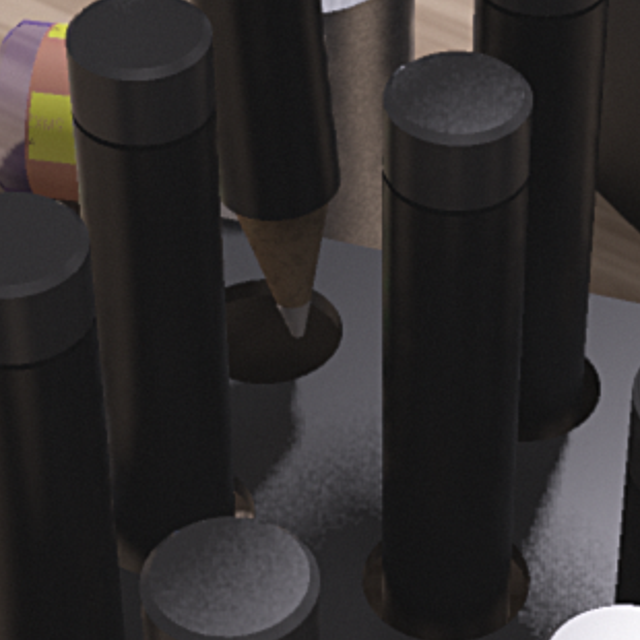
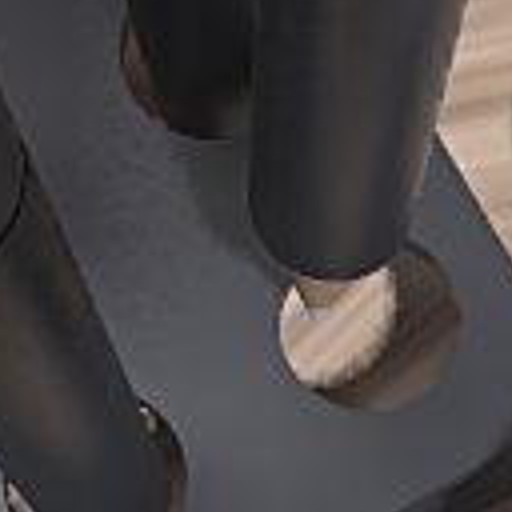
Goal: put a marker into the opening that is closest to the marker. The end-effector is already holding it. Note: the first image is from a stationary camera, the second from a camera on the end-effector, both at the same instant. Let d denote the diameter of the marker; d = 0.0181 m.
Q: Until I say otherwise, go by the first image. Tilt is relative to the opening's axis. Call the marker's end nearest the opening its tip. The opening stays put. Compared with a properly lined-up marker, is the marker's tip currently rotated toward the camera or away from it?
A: The tip is rotated 5° toward the camera.
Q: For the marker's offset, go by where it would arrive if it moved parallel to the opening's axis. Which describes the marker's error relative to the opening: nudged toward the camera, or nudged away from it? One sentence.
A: It's nudged toward the camera.
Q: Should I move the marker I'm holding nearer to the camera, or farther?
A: I should move it farther.
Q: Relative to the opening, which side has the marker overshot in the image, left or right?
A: Right
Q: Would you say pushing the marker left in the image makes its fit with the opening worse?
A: No
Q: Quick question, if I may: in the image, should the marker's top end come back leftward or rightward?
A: It should come back 4° rightward.
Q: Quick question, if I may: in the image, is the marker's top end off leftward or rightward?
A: It is off 4° leftward.
